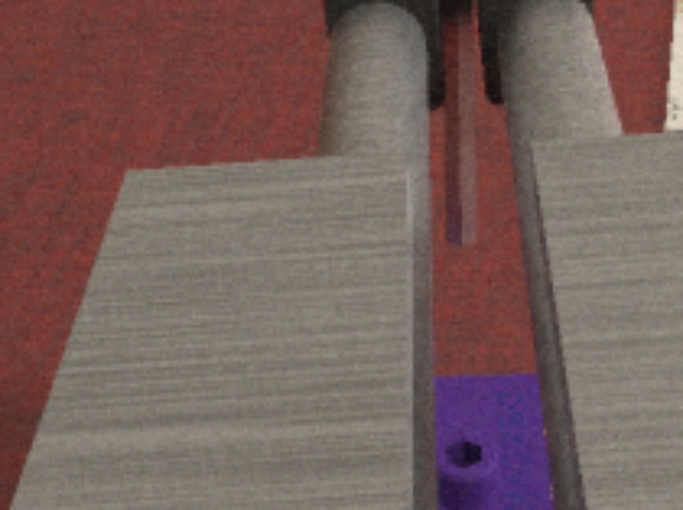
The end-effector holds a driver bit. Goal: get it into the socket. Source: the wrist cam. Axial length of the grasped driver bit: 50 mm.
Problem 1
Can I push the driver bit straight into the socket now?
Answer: No. Move the driver bit 2.8 mm towards the camera. Then slide it straight in.
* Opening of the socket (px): (463, 453)
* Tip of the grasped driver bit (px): (461, 237)
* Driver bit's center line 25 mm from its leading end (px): (457, 23)
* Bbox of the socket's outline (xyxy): [446, 440, 481, 467]
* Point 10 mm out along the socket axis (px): (462, 379)
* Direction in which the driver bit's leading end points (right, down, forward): [0.02, 0.94, 0.35]
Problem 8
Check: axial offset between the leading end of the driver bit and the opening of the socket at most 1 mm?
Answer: No
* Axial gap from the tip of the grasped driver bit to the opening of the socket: 26.0 mm
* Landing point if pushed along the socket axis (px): (464, 435)
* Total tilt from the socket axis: 0 degrees
